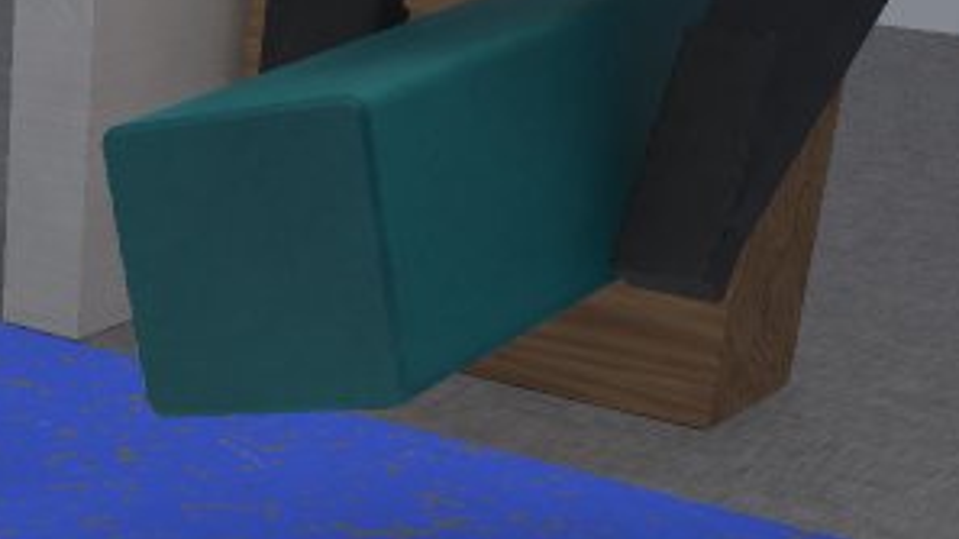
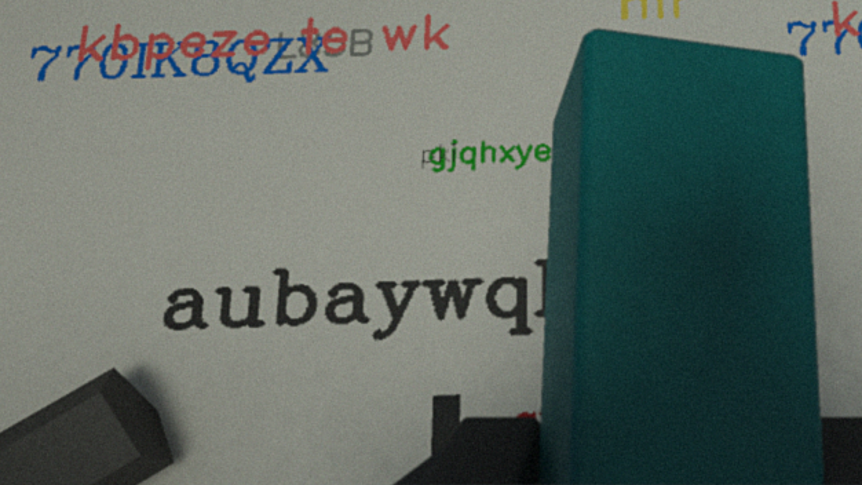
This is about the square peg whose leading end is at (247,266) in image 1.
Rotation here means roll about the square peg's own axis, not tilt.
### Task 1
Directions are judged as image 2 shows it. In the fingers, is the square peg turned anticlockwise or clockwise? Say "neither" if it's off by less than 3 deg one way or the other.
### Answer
Clockwise

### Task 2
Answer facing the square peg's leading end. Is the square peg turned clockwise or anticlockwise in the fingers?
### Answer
Anticlockwise

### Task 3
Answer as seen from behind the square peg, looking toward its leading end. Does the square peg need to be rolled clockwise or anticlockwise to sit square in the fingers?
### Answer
Anticlockwise

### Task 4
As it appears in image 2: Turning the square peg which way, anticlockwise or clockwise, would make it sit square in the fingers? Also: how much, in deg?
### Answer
15 deg anticlockwise
